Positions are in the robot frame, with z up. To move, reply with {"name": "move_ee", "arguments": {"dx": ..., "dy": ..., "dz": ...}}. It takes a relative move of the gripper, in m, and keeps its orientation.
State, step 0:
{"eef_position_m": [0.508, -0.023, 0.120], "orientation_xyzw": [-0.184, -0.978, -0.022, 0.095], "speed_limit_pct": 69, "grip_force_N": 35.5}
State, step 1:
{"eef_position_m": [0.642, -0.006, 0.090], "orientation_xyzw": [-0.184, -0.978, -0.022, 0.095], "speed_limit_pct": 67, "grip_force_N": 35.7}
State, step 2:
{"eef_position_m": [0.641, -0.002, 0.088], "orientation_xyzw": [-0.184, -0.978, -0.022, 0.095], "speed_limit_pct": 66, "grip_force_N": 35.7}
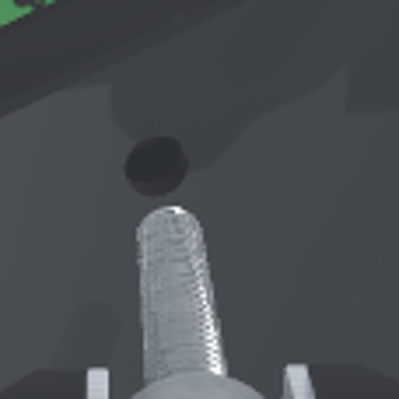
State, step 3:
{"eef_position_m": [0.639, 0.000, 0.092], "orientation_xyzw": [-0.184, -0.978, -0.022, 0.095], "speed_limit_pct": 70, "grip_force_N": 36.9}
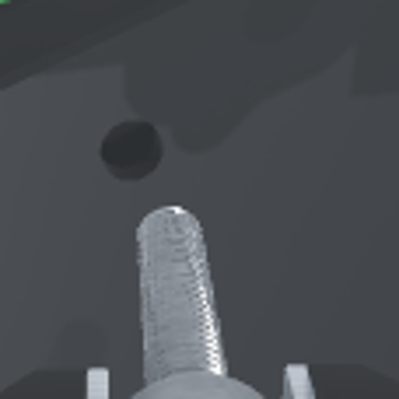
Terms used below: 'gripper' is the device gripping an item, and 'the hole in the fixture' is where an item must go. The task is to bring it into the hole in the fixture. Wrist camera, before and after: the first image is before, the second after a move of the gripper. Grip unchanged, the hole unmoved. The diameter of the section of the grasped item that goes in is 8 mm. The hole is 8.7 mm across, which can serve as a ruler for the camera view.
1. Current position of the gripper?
[0.639, 0.000, 0.092]

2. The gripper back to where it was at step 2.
{"name": "move_ee", "arguments": {"dx": 0.002, "dy": -0.002, "dz": -0.004}}

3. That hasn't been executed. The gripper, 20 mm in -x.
{"name": "move_ee", "arguments": {"dx": -0.020, "dy": 0.000, "dz": 0.000}}
